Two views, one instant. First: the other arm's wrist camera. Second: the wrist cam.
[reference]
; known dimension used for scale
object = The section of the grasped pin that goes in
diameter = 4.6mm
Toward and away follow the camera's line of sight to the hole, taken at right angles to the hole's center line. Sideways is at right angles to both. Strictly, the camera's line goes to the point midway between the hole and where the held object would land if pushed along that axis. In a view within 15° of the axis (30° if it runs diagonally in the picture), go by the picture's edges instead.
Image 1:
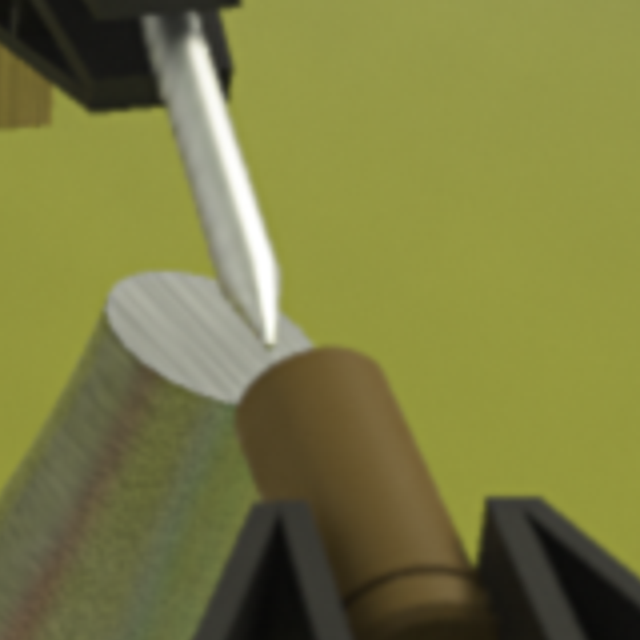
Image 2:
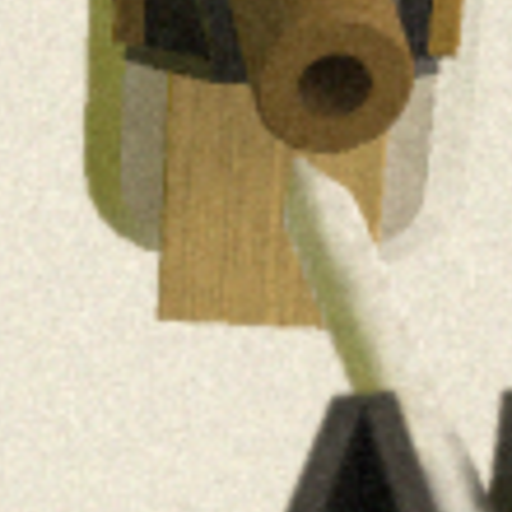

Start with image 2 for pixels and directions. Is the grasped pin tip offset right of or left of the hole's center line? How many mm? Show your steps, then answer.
Tip at [297, 162], hole at [334, 86]
Gap along the axis ≈ 10.8 mm
Pushed straight in, it lands at [276, 80]
Its miss has a component of 54.2 px left
Scale that way ≈ 15.17 px/mm
Offset = 54.2 / 15.17 = 3.6 mm
Answer: 3.6 mm left

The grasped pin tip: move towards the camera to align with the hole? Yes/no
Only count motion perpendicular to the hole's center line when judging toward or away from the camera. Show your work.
Image 2: tip at [297, 162], hole at [334, 86]
Image 1: tip at [270, 346], hole at [309, 404]
Let g be the gap along the axis, d the offset away from image 2's camera, and s the offset to the right in image 2
s ≈ -3.6 mm
In image 2 it looks 3.9 mm out along the axis: 0.51 g + 0.86 d + 0.02 s = 3.9
In image 1 it looks -1.0 mm across the axis (right is positive): -0.76 d + 0.65 s = -1.0
Solving: g = 10.8 mm, d = -1.8 mm
Answer: No

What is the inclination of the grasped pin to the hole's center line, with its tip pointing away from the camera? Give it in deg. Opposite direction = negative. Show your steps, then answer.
If it were straight, the grasped pin would be seen about 32° from end-on
It's seen about 31° from end-on
Its back end leans 32 - 31 = 1° towards the camera, so its tip points away from the camera
Answer: 1
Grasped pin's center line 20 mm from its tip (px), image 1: [214, 168]
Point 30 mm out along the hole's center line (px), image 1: [201, 148]
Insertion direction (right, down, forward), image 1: [0.16, 0.70, -0.70]
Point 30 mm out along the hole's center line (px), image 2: [406, 335]
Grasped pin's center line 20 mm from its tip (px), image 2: [366, 323]
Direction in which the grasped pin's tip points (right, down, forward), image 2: [-0.07, -0.57, 0.82]
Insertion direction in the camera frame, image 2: [0.00, -0.61, 0.79]
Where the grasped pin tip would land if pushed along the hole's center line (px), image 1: [311, 445]

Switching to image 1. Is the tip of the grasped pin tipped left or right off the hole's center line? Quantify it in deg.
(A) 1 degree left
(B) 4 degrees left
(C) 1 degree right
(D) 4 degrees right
B
